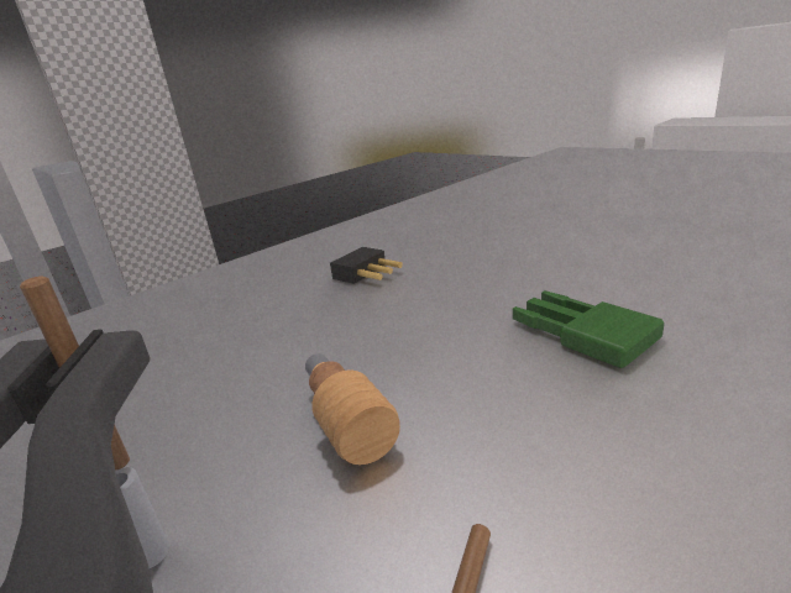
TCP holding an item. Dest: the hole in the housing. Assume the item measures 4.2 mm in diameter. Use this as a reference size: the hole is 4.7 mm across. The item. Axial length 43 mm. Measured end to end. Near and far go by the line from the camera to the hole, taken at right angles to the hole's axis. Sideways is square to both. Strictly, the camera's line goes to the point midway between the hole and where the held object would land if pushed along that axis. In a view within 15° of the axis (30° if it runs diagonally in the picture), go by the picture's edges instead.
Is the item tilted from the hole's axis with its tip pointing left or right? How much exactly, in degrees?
0.0°
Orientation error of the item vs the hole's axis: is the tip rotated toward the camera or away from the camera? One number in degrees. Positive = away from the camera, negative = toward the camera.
+4.2
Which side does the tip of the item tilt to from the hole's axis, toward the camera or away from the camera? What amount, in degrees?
Away, 4.2°
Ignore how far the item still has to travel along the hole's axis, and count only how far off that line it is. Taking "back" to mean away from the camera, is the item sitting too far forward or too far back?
too far back
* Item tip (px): (119, 463)
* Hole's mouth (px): (115, 481)
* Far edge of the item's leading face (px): (116, 458)
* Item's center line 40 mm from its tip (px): (41, 297)
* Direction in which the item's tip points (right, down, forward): [0.06, 0.88, 0.47]
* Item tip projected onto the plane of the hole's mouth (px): (122, 470)
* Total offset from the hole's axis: 3.2 mm
